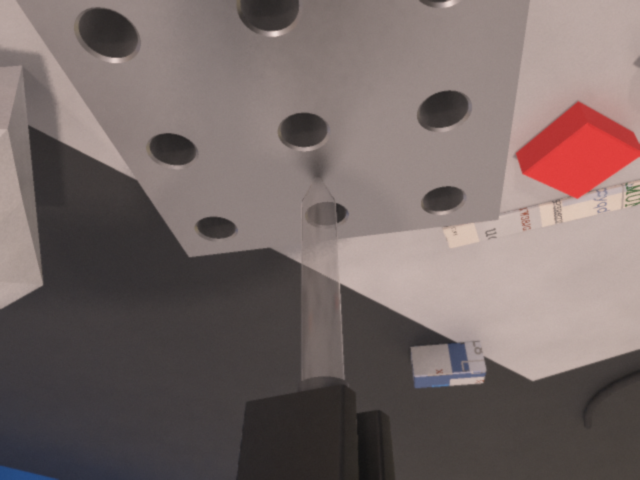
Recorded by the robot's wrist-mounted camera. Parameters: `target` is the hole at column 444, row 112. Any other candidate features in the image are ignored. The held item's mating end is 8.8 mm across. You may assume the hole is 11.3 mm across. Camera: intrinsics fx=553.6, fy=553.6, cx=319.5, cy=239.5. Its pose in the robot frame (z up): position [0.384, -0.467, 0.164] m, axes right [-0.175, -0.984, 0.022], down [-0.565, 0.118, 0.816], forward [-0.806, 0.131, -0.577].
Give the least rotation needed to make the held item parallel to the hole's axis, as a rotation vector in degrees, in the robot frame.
[0, 0, 0]
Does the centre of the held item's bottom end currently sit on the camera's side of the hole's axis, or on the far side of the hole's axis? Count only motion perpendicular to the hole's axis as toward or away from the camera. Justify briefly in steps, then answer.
Leading end at [317, 180], hole at [444, 112]
Gap along the axis ≈ 0.2 mm
Pushed straight in, it lands at [317, 179]
Its miss has a component of 50.4 px away from the camera
Scale that way ≈ 2.85 px/mm
Offset = 50.4 / 2.85 = 17.7 mm
Answer: Far side
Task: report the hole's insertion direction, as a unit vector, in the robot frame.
[0.00, 0.00, -1.00]
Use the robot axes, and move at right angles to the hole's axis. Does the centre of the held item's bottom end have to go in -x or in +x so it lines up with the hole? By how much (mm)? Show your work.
Move right ≈ 32.5 mm, along [-0.01, -1.00, 0.00]
Move away from the camera ≈ -17.7 mm, along [-1.00, 0.01, 0.00]
x: 32.5 × -0.01 + -17.7 × -1.0 = 17.4 mm
Answer: +x, 17.4 mm
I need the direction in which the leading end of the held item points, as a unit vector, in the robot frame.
[0.00, 0.00, -1.00]
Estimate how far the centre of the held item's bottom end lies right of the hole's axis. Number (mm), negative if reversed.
-32.5
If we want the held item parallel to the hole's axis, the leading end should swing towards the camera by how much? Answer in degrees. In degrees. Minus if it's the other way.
0
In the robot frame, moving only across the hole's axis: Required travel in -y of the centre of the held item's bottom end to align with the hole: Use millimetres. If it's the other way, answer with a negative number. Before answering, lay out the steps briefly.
Move right ≈ 32.5 mm, along [-0.01, -1.00, 0.00]
Move away from the camera ≈ -17.7 mm, along [-1.00, 0.01, 0.00]
y: 32.5 × -1.0 + -17.7 × 0.01 = -32.7 mm
Answer: +32.7
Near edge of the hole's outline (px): [444, 93]
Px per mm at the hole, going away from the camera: 3.3
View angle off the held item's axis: 49 deg
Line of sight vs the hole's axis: 44 deg
